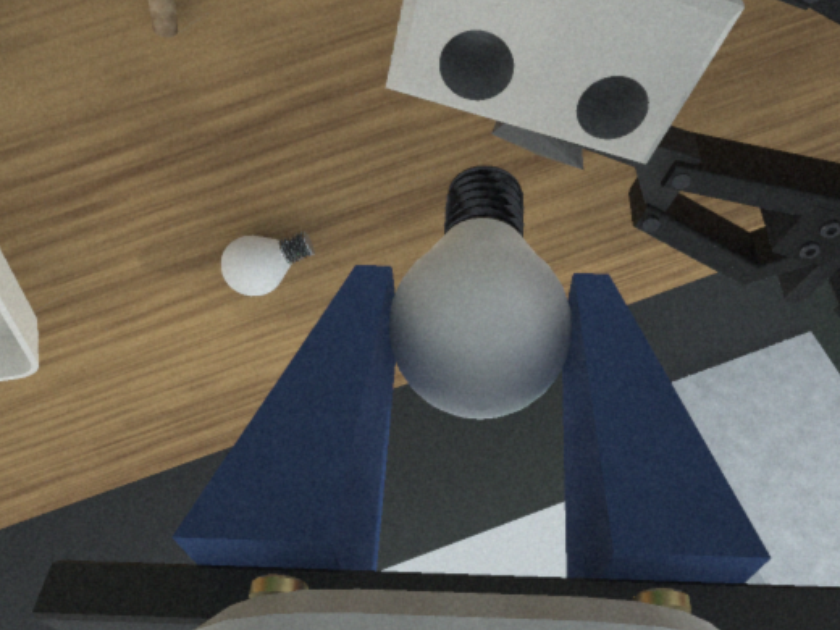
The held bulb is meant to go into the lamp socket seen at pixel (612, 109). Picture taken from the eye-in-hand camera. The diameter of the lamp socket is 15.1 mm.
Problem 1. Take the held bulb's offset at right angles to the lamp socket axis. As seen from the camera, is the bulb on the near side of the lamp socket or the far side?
near
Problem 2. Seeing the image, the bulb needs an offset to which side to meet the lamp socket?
The right
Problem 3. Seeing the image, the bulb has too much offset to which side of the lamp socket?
The left
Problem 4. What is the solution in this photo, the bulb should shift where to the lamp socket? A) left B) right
B
